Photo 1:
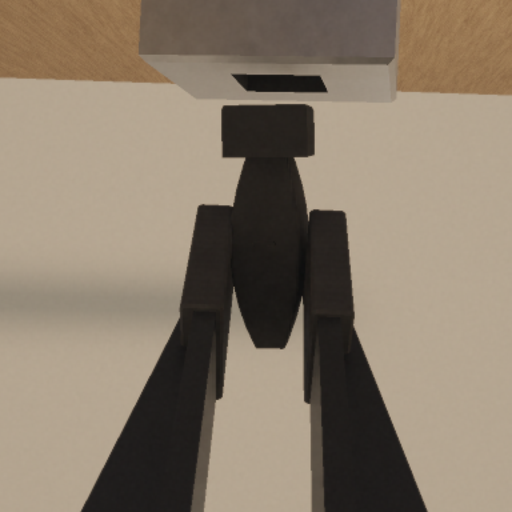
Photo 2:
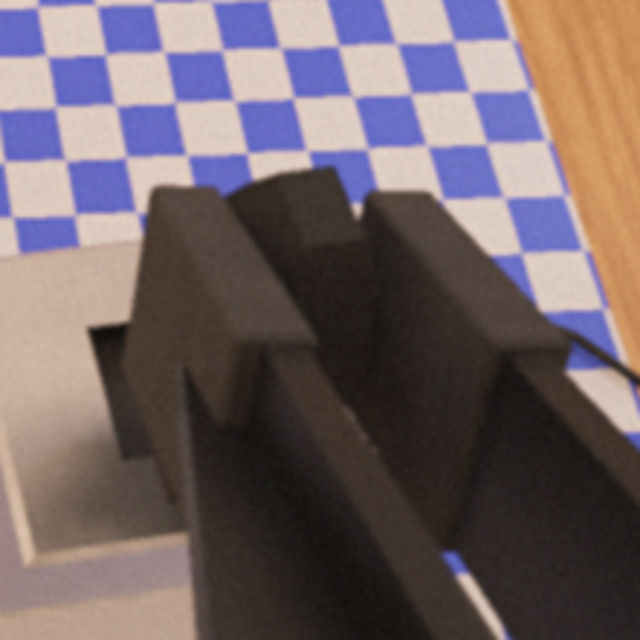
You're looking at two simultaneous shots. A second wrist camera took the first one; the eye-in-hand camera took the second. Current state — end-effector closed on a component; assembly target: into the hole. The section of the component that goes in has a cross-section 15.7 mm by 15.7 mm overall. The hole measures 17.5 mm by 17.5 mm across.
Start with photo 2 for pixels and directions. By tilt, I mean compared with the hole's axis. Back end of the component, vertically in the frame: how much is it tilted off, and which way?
8°, up

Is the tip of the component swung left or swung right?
It's swung right.

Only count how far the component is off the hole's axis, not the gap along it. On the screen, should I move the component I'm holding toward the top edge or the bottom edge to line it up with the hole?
top

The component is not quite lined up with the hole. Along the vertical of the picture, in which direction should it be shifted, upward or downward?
Upward

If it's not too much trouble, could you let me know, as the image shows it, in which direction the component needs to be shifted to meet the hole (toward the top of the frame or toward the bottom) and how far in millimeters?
Toward the top of the frame, 8.8 mm

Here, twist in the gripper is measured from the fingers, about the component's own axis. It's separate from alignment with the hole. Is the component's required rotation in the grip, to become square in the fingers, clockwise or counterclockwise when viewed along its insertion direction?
Clockwise

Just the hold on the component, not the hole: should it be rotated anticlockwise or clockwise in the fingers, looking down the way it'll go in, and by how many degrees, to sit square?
Clockwise, 8°

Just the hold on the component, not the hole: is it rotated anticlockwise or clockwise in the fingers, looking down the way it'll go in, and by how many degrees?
Anticlockwise, 8°

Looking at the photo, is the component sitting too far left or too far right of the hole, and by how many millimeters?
Too far right, 2.0 mm
